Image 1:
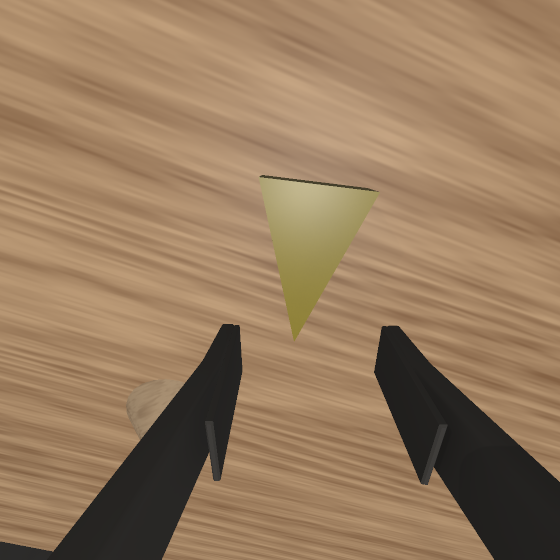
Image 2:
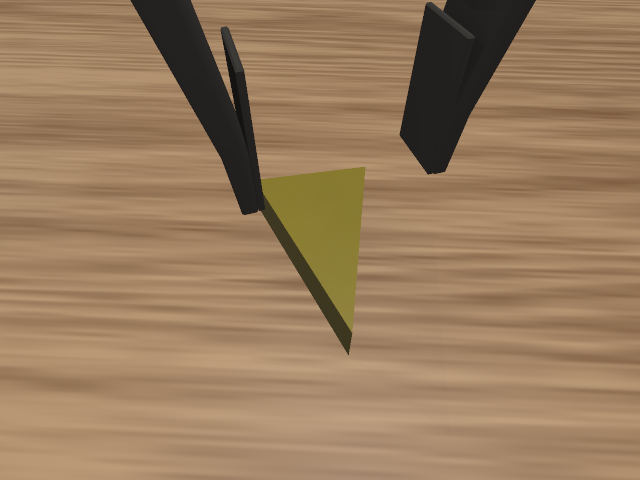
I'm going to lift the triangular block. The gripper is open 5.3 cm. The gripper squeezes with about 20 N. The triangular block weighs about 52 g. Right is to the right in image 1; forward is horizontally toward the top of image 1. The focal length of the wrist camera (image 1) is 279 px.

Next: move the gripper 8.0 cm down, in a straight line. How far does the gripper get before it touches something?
About 7.4 cm

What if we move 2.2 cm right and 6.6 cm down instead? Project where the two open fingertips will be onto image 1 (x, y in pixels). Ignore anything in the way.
(292, 281) and (380, 281)

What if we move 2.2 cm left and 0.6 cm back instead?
(186, 360) and (318, 362)
